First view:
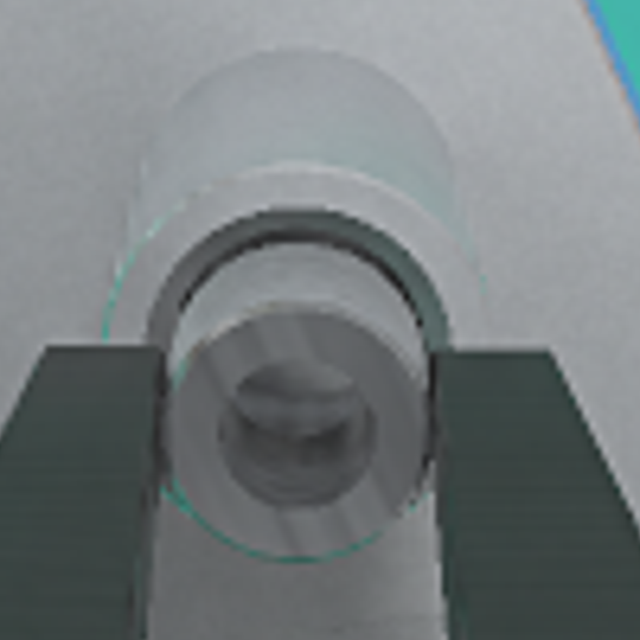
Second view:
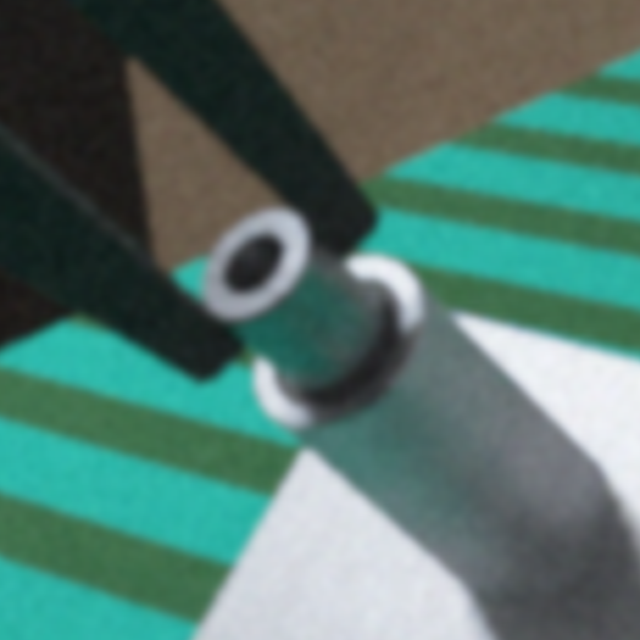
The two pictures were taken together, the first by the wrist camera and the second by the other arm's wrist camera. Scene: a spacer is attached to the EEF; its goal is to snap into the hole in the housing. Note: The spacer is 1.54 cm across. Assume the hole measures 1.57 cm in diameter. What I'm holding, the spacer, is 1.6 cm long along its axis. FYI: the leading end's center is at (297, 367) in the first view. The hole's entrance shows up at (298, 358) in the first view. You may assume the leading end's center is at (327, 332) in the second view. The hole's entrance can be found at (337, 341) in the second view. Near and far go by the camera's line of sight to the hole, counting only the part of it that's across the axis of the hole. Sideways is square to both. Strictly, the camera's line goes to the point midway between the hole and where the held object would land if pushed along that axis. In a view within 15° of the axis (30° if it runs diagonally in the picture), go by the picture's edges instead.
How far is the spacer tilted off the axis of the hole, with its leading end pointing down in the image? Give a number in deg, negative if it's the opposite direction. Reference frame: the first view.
0
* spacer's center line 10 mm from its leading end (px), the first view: (297, 408)
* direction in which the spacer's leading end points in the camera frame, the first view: [0.01, -0.18, 0.98]
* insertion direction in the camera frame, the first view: [0.01, -0.18, 0.98]
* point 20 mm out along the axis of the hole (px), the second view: (244, 254)
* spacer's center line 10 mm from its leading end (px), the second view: (281, 289)
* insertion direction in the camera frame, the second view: [0.55, 0.52, 0.66]
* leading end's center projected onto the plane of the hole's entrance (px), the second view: (337, 341)
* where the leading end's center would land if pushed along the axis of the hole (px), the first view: (297, 358)
